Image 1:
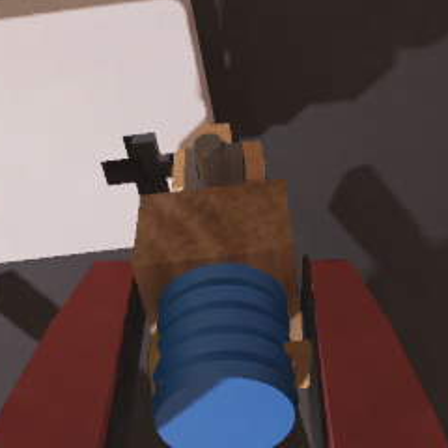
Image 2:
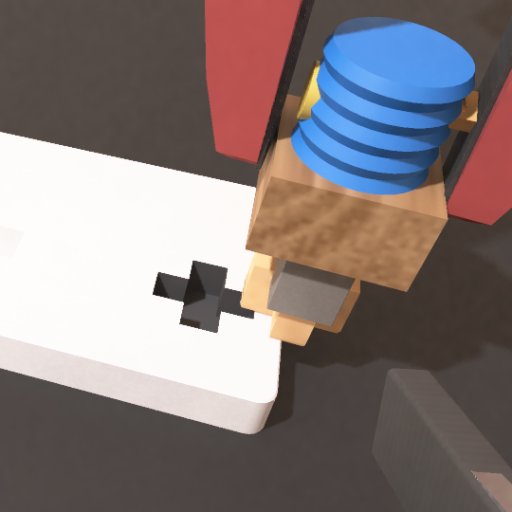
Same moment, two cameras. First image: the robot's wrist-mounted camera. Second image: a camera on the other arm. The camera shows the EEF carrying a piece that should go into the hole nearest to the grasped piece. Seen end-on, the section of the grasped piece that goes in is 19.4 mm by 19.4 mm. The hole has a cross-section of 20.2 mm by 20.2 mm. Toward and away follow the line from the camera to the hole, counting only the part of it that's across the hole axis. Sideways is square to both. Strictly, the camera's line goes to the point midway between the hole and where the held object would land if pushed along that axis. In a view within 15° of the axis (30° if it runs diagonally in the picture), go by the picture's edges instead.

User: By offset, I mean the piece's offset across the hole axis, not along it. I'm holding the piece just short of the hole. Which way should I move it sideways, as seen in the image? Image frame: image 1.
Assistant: Left.
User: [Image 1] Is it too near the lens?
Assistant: Yes
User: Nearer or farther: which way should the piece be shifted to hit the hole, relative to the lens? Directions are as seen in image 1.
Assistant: Farther
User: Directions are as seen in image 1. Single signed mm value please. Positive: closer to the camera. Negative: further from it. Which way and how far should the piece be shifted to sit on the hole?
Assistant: -5
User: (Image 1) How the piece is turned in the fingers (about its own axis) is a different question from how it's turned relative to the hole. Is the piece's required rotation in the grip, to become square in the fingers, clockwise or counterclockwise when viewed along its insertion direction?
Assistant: Clockwise
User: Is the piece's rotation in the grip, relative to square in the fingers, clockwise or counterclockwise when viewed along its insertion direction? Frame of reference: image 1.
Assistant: Counterclockwise
